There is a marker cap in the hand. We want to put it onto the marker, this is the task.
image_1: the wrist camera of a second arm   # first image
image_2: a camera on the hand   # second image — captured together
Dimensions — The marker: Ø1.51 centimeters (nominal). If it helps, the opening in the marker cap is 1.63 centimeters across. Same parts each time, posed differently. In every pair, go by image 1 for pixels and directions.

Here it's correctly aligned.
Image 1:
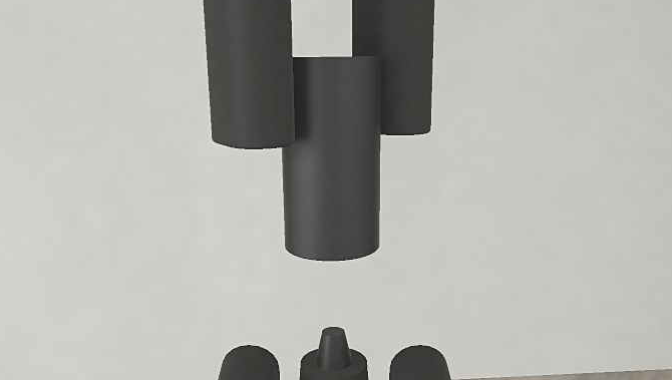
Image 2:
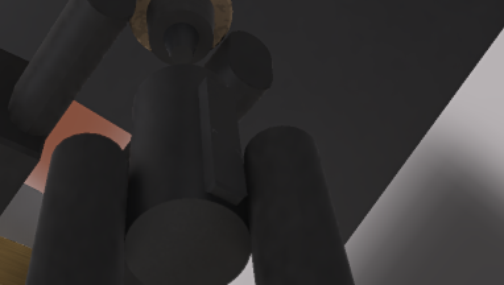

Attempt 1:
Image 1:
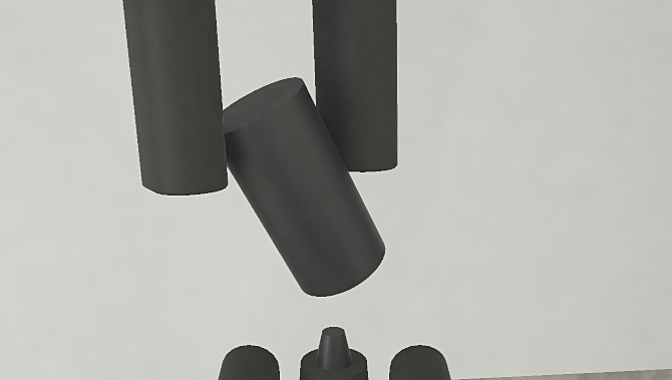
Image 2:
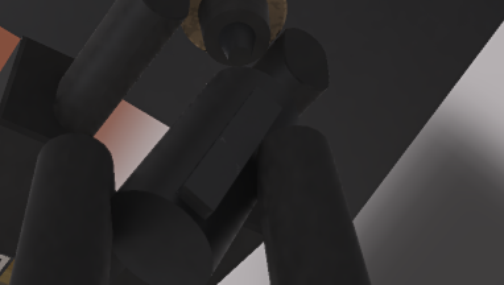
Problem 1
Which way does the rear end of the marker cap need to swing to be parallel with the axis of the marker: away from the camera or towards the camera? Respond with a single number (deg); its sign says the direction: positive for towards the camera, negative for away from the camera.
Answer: -15
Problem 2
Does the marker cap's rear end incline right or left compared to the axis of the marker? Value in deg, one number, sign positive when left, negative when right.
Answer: 24
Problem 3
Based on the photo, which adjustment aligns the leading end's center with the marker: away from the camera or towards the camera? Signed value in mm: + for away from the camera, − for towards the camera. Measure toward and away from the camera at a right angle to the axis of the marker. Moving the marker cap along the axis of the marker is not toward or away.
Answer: 1.2
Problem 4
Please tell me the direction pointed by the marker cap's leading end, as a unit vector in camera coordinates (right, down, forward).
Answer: [0.42, 0.78, 0.46]

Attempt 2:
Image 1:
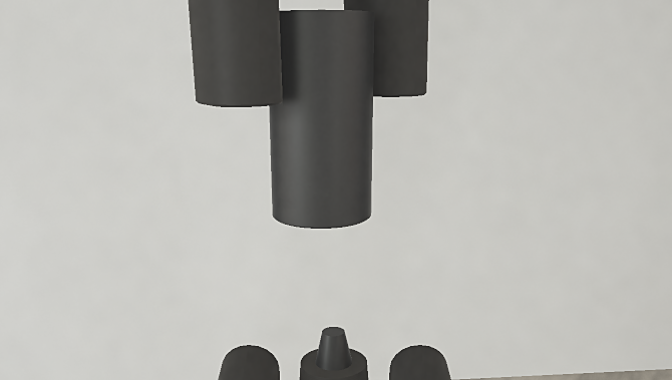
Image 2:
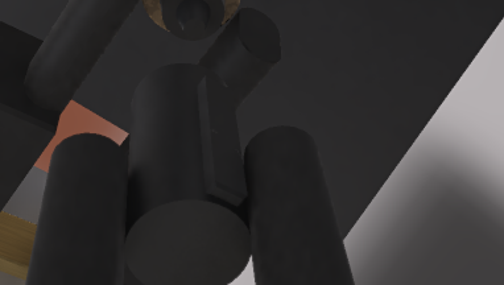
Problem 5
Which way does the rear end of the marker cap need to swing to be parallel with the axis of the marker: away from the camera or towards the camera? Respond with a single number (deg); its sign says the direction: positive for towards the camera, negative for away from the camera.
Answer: -1
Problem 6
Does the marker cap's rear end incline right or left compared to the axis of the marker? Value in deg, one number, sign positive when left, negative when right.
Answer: -1
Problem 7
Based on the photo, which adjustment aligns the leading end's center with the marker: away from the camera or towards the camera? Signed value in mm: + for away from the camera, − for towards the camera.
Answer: 3.4
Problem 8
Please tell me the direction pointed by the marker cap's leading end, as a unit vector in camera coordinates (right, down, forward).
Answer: [0.00, 0.96, 0.28]
